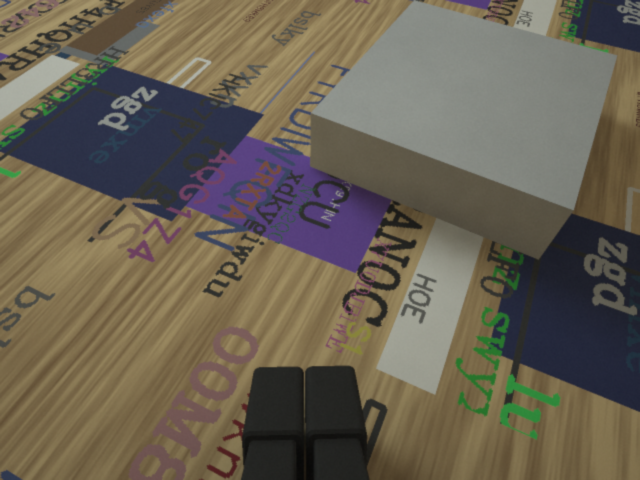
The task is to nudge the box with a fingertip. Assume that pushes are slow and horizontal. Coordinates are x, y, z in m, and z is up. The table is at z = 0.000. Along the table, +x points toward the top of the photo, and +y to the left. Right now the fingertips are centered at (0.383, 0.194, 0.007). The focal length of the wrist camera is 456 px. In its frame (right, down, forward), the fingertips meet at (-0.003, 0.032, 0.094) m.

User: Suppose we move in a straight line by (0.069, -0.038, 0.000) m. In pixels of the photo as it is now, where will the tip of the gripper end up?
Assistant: (435, 166)

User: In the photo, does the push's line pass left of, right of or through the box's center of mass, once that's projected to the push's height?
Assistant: Through it

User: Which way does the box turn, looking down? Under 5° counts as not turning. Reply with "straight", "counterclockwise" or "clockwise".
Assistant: straight

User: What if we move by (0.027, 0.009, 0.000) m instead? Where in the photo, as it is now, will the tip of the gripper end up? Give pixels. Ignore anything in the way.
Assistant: (268, 284)
